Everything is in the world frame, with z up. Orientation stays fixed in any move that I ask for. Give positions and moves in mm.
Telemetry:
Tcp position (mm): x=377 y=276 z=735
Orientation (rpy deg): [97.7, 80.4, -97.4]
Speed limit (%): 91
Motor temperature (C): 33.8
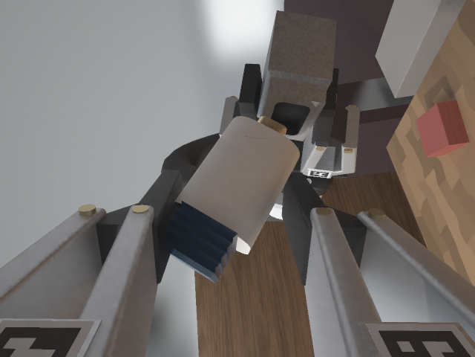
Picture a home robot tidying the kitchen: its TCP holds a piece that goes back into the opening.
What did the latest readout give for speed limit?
91%
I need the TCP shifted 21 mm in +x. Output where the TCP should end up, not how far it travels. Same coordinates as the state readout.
x=398 y=276 z=735
